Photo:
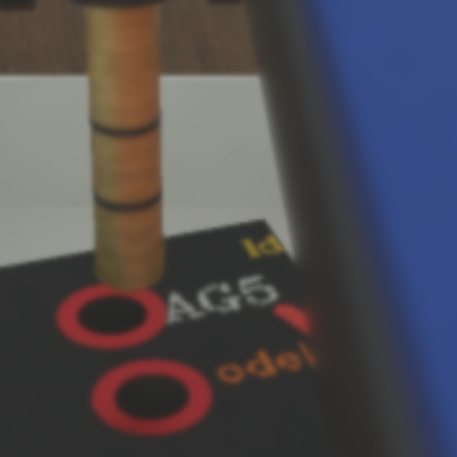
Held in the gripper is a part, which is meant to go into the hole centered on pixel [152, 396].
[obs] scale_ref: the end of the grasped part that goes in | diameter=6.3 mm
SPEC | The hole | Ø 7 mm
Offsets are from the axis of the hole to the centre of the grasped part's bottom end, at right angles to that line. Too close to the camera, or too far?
Too far.

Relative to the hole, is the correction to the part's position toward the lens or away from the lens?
Toward the lens

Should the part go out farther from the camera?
No

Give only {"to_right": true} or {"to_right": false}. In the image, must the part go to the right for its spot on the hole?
{"to_right": true}

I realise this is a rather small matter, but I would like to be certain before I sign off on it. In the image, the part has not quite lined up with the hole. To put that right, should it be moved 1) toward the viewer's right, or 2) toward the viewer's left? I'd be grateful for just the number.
1

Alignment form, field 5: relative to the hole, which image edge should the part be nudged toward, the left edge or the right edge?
Right edge
